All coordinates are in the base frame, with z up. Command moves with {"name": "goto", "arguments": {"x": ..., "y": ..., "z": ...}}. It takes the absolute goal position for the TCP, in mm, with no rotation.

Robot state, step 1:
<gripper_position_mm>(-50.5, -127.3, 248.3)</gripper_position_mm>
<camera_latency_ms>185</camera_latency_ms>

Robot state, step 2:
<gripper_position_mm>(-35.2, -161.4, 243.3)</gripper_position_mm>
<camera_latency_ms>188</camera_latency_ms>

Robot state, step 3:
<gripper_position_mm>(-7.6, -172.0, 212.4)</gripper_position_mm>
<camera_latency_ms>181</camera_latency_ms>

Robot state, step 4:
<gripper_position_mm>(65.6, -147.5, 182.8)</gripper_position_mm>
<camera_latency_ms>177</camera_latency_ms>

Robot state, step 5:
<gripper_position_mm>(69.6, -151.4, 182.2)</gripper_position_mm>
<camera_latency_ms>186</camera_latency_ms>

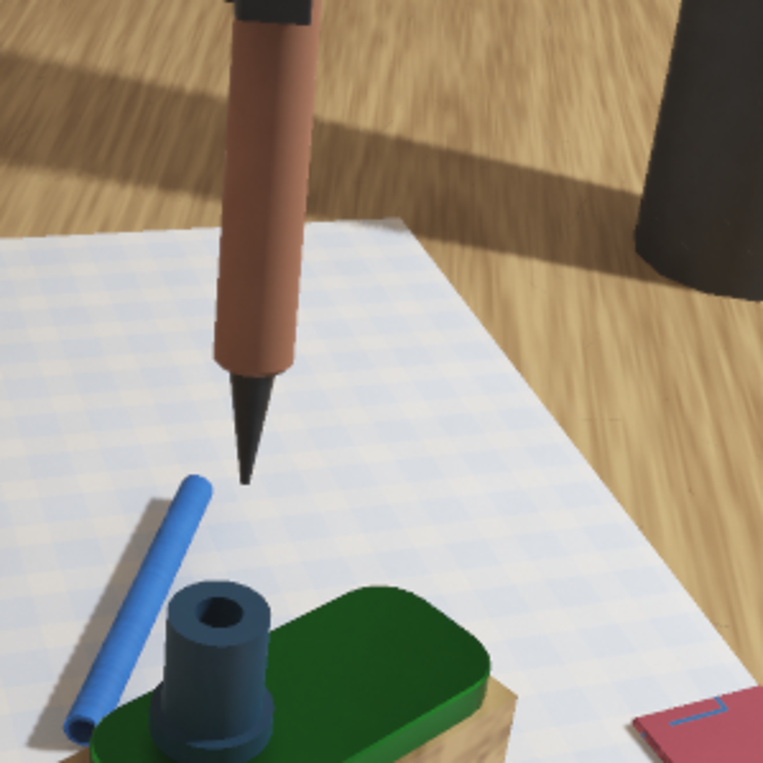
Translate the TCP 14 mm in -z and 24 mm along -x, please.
{"name": "goto", "arguments": {"x": 45.6, "y": -151.4, "z": 168.2}}
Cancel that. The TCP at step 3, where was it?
(-7.6, -172.0, 212.4)
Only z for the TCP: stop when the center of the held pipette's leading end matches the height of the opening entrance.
{"name": "goto", "arguments": {"x": 69.6, "y": -151.4, "z": 156.1}}
